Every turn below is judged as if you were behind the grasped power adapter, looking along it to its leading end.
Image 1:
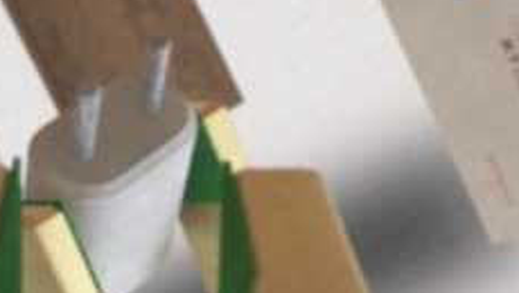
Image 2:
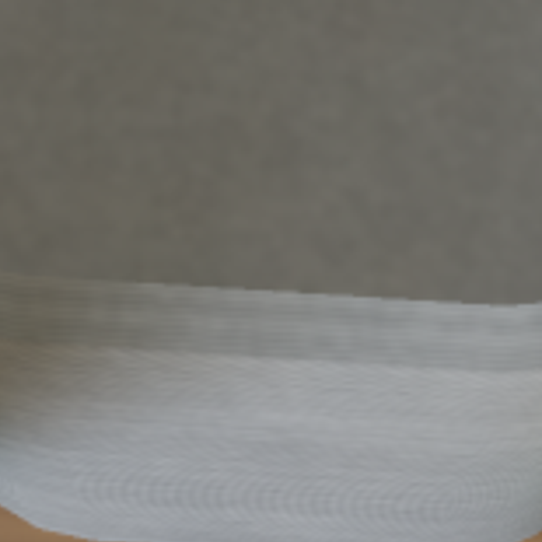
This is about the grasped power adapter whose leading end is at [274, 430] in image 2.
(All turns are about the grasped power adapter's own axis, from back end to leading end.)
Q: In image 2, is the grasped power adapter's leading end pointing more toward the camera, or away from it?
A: Away

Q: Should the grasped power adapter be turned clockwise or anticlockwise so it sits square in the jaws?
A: Anticlockwise
